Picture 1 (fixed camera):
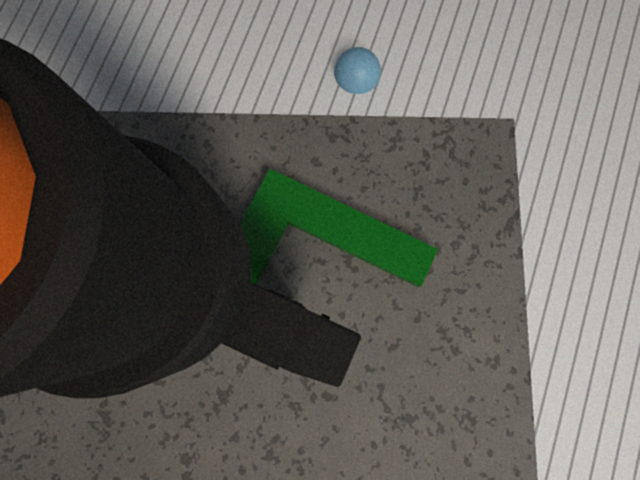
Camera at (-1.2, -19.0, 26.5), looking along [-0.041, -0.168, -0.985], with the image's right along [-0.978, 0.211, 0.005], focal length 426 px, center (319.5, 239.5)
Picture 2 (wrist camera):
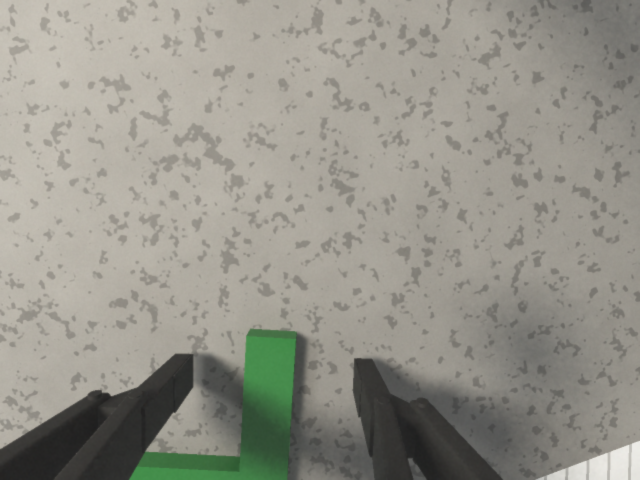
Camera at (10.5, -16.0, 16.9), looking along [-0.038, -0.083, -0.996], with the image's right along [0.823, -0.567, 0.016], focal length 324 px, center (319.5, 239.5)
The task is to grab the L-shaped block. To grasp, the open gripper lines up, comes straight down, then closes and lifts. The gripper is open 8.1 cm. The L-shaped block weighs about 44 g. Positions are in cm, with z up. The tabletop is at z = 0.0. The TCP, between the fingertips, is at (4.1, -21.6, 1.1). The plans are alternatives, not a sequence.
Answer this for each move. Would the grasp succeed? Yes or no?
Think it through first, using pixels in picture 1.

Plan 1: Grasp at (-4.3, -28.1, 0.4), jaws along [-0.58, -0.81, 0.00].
Open fingertips: (311, 219) and (360, 109)
Their height above the table: 0.4 cm
Way in: a finger hits the L-shaped block at (323, 224).
Answer: No

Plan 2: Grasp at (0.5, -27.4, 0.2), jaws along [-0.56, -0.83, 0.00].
Open fingertips: (239, 248) and (290, 135)
Their height above the table: 0.2 cm
Way in: a finger hits the L-shaped block at (229, 243).
Answer: No

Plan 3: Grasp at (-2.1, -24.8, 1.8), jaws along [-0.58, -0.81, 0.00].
Open fingertips: (285, 278) and (339, 156)
Their height above the table: 1.8 cm
Way in: clear.
Between the pads: nothing. They close 0.7 cm short of it.
Answer: No

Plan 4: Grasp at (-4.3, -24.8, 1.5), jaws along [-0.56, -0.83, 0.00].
Open fingertips: (323, 270) and (372, 150)
Their height above the table: 1.5 cm
Way in: clear.
Between the pads: nothing. They close 0.5 cm short of it.
Answer: No
